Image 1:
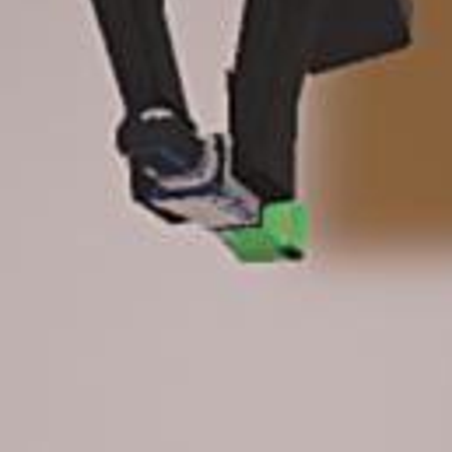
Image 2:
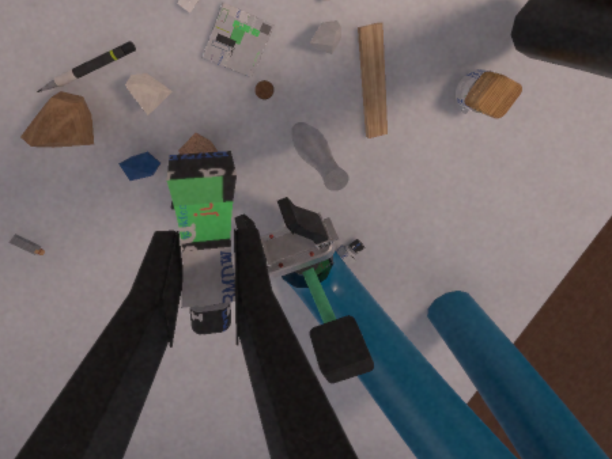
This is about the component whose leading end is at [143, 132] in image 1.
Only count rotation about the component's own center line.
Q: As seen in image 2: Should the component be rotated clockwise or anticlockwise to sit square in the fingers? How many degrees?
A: Clockwise, 6.4°
